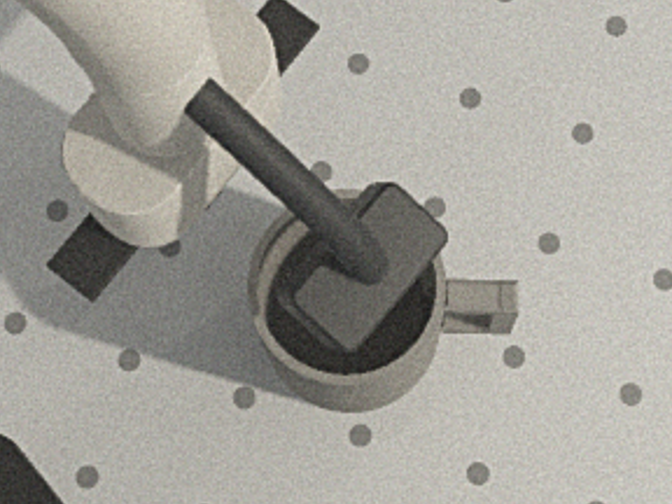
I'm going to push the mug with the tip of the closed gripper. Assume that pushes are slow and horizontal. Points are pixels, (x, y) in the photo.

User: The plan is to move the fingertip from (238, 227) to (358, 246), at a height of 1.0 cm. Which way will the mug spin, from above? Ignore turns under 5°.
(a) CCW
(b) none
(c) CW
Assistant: c
